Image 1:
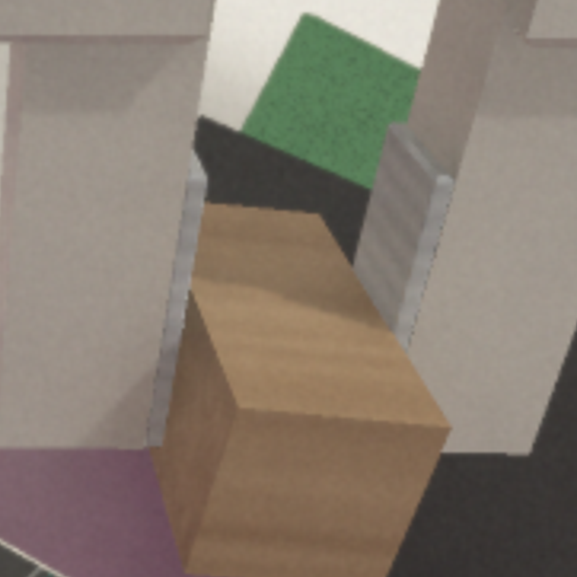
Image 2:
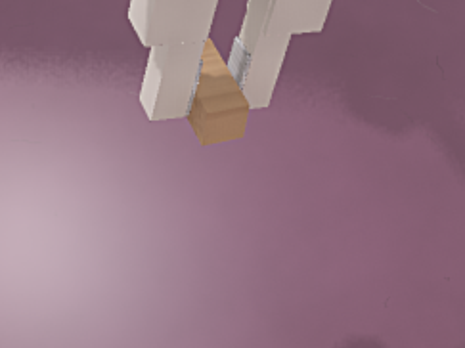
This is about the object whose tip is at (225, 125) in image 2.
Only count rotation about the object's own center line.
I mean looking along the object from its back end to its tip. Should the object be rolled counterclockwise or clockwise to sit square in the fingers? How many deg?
counterclockwise, 6 degrees

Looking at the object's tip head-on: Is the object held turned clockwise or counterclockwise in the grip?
counterclockwise

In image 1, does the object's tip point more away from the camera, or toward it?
away
